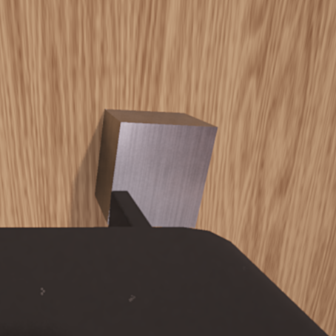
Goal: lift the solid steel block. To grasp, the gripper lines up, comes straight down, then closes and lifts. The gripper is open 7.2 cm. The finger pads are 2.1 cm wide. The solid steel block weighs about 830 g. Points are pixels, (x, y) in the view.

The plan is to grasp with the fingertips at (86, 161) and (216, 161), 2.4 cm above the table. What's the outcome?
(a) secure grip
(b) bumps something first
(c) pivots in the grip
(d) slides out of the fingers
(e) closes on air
a
